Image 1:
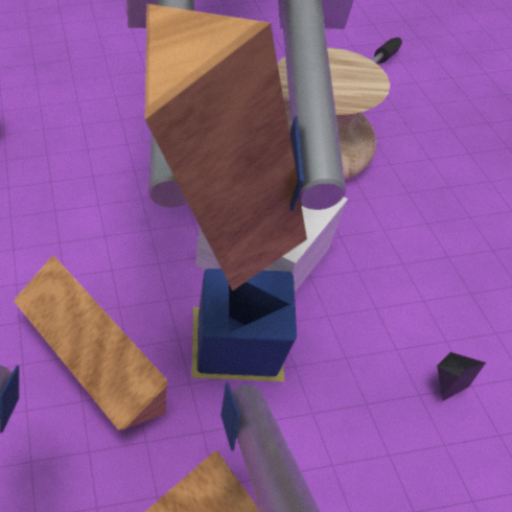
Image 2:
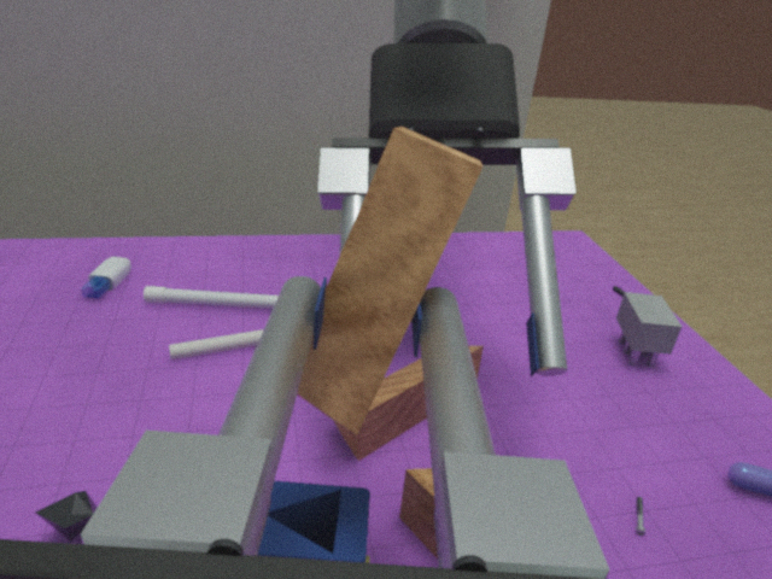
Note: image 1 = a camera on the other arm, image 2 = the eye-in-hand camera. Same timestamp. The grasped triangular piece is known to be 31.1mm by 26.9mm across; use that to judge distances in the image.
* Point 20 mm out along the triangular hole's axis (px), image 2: (315, 473)
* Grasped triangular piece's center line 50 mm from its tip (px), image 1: (227, 167)
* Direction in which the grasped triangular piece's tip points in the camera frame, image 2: [-0.40, 0.89, 0.22]
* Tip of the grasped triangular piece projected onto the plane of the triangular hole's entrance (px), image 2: (326, 508)
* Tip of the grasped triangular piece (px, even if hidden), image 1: (256, 249)
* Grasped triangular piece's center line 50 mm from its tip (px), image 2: (391, 276)

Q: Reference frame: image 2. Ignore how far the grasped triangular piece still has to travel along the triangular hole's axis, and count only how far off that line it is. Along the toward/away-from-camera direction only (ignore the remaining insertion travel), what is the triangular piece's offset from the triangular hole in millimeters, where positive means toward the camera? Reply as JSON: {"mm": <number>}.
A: {"mm": -4.7}

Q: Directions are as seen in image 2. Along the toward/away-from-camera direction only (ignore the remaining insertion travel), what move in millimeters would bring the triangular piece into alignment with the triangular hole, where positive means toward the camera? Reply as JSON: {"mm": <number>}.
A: {"mm": 4.7}
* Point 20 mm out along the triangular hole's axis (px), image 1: (256, 277)
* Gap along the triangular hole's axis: 45.2 mm
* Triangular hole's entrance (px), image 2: (313, 517)
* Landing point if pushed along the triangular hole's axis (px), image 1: (239, 312)
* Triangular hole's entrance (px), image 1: (249, 302)

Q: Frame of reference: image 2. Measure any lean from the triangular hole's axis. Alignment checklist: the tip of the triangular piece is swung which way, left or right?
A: left

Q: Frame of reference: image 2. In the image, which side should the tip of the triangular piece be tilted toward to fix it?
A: Right

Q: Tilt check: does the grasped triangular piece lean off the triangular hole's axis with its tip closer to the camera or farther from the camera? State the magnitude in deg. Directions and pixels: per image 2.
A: Closer, 7.5°
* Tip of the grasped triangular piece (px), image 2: (332, 406)

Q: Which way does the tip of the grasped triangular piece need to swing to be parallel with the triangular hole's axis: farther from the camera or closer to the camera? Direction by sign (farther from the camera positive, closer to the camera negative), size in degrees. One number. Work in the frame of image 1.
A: -13.5

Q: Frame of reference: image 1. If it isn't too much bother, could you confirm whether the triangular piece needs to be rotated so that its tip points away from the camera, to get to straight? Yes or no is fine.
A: No
